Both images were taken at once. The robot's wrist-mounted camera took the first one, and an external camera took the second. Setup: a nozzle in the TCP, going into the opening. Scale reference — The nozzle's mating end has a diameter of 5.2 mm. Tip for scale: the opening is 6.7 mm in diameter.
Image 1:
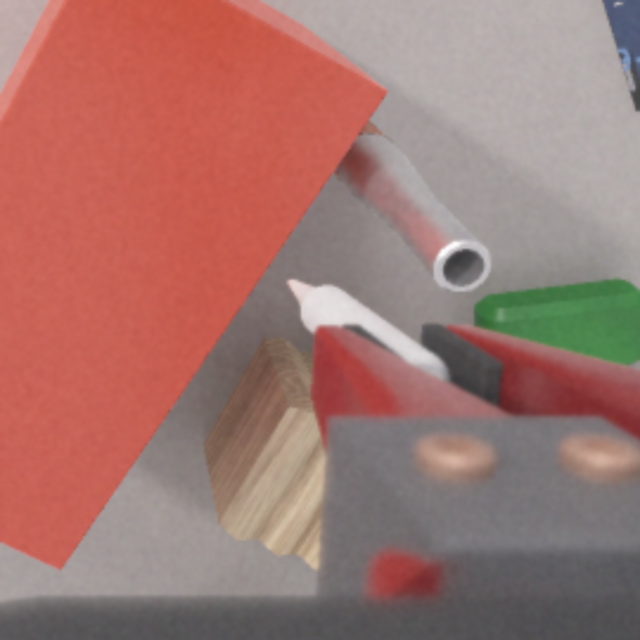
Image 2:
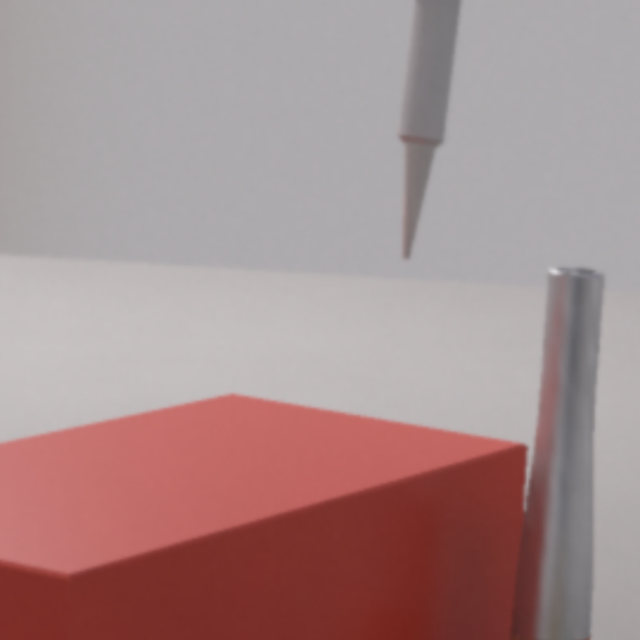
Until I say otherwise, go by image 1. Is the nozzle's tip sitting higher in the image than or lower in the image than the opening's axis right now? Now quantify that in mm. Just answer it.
3.2 mm lower

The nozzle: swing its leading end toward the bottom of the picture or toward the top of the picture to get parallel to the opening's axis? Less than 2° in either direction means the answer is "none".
up
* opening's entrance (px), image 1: (463, 267)
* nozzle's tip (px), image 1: (291, 282)
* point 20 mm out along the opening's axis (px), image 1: (511, 319)
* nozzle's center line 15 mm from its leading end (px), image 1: (317, 303)
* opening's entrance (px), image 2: (576, 270)
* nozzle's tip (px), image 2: (406, 259)
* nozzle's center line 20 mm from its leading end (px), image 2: (421, 135)
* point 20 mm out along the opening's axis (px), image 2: (585, 147)
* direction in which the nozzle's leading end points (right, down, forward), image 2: [-0.13, 0.99, 0.05]
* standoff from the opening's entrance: 0.2 mm
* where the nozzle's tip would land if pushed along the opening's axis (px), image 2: (406, 260)
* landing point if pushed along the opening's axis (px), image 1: (291, 281)
